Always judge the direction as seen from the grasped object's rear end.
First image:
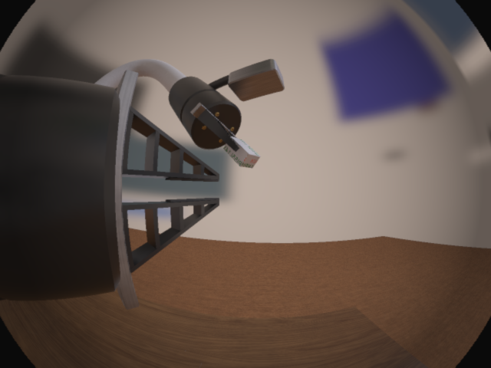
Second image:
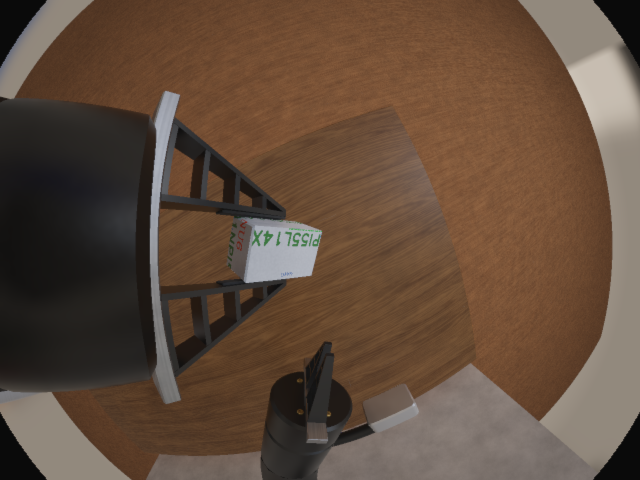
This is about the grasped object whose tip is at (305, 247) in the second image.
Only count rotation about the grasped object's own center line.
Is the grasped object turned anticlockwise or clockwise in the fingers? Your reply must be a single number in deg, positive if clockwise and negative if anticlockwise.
18.6

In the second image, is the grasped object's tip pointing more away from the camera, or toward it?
Away
